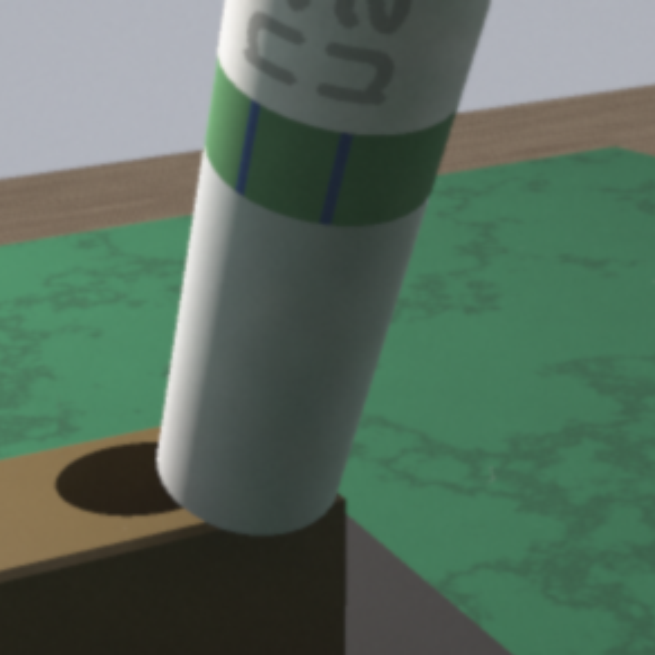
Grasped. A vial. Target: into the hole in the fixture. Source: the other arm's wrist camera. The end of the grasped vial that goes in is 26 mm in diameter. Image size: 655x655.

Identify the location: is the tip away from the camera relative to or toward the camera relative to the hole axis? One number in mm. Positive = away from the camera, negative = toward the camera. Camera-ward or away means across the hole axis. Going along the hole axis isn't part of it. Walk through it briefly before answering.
Tip at x=247, y=471, hole at x=140, y=477
Gap along the axis ≈ 7.2 mm
Pushed straight in, it lands at x=249, y=516
Its miss has a component of 46.4 px toward the camera
Scale that way ≈ 2.94 px/mm
Offset = 46.4 / 2.94 = 15.8 mm
Final answer: -15.8
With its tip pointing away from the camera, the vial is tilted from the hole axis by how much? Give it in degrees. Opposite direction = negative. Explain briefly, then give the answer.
If it were straight, the vial would be seen about 65° from end-on
It's seen about 46° from end-on
Its back end leans 65 - 46 = 19° toward the camera, so its tip points away from the camera
Final answer: 19
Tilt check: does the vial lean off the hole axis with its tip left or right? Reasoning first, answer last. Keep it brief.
Tip at x=247, y=471
50 mm back along its center line: x=320, y=156
If it were straight, that would be at x=233, y=101
The difference has a component of 73.4 px right
At about 8.54 px/mm, that's 73.4 / 8.54 = 8.6 mm
Its back end leans asin(8.6 / 50) = 10° that way, so its tip points left
Final answer: left
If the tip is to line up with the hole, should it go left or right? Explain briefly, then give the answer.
Tip at x=247, y=471, hole at x=140, y=477
Gap along the axis ≈ 7.2 mm
Pushed straight in, it lands at x=249, y=516
Its miss has a component of 105.7 px right
Scale that way ≈ 6.65 px/mm
Offset = 105.7 / 6.65 = 15.9 mm
Final answer: left
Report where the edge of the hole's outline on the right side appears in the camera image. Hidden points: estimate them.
x=226, y=471
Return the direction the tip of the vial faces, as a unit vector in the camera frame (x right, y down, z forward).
[-0.12, 0.65, 0.75]
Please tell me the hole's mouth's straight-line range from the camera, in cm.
19.6 cm
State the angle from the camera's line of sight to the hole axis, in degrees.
65°
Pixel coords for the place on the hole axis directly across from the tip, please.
x=137, y=434
